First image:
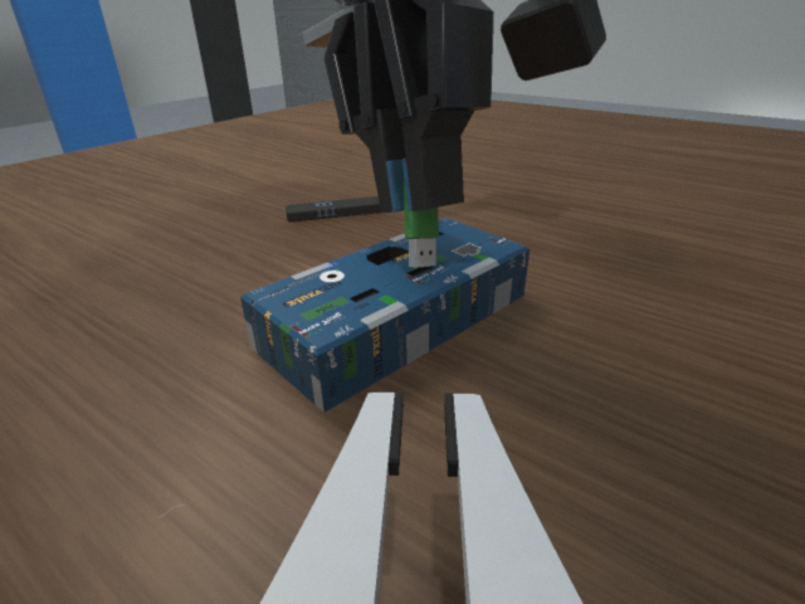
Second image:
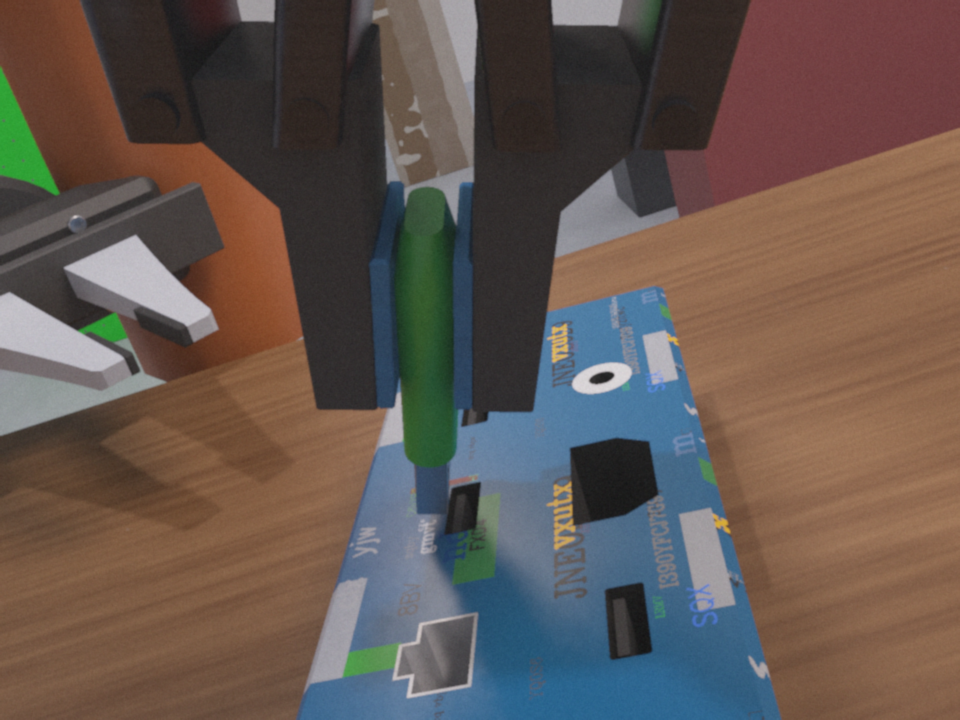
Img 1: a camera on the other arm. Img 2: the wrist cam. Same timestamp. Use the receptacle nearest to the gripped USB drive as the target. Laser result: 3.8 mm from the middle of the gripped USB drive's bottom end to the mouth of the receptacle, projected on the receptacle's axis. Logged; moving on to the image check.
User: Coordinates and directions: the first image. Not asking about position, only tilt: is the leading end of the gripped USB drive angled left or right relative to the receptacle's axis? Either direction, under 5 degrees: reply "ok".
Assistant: ok

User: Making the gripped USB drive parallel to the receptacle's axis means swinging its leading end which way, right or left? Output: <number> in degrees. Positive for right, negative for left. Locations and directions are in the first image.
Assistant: -2

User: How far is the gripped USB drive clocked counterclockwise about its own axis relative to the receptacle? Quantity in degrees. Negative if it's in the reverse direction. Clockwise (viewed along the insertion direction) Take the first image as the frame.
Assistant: 1

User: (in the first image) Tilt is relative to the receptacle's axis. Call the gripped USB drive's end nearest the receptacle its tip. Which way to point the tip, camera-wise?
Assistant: Away from the camera.

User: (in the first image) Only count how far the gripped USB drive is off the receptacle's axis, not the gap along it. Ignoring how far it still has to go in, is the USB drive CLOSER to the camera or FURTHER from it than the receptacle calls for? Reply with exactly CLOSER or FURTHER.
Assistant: CLOSER

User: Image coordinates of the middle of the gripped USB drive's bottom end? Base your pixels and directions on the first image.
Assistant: [422, 266]

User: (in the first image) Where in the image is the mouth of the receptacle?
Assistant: [419, 270]

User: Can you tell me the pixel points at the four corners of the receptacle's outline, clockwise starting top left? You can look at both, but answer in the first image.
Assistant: [405, 273], [426, 264], [433, 267], [413, 277]

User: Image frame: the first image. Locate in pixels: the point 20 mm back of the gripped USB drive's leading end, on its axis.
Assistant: [421, 218]

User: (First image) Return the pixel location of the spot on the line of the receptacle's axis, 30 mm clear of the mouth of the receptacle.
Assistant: [420, 203]

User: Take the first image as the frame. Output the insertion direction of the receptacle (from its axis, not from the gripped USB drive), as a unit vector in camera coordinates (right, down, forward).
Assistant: [0.01, 0.86, 0.51]

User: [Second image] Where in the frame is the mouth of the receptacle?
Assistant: [463, 507]

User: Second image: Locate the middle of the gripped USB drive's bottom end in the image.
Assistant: [434, 484]

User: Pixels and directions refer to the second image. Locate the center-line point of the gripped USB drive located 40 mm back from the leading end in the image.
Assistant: [426, 259]

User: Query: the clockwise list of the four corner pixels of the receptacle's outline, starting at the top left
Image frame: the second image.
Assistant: [451, 487], [481, 481], [476, 528], [443, 535]

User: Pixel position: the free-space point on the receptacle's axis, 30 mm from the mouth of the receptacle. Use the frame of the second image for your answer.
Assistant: [398, 325]

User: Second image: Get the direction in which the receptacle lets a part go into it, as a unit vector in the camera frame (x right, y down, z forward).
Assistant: [0.28, 0.87, 0.40]

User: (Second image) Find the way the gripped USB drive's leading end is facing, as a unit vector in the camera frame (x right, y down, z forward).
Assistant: [-0.01, 0.76, 0.65]

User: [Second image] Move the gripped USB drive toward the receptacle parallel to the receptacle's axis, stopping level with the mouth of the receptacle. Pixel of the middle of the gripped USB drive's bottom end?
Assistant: [441, 505]

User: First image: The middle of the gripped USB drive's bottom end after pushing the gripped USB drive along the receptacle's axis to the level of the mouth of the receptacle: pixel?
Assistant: [422, 274]

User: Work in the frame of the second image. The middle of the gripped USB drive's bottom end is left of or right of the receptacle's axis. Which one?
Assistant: left

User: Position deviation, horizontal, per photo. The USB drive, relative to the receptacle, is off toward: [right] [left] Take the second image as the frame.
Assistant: Left

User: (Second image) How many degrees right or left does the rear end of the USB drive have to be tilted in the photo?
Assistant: 12° left.

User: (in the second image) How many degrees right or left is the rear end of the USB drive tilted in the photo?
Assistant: 12° right.
